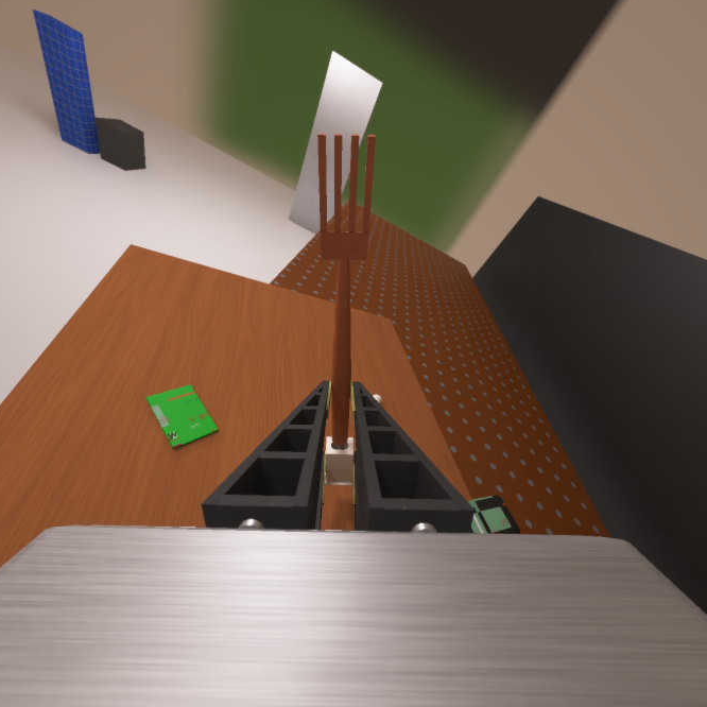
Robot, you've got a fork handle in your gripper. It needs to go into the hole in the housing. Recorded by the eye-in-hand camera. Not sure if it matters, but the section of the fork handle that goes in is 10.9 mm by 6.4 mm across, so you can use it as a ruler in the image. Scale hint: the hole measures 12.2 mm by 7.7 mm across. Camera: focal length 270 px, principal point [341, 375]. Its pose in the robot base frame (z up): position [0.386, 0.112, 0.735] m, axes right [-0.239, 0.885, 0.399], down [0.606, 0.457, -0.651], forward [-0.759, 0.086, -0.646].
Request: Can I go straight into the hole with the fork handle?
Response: Yes. It's lined up and straight, so guide it straight in.
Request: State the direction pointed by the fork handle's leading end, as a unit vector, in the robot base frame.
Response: [0.00, 0.39, -0.92]
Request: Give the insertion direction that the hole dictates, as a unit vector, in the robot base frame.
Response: [0.00, 0.39, -0.92]
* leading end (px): [339, 443]
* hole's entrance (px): [339, 445]
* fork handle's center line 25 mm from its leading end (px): [340, 418]
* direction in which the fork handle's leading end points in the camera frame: [-0.02, 0.78, 0.63]
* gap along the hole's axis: 2.1 mm
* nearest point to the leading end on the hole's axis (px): [339, 443]
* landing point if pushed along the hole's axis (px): [339, 445]
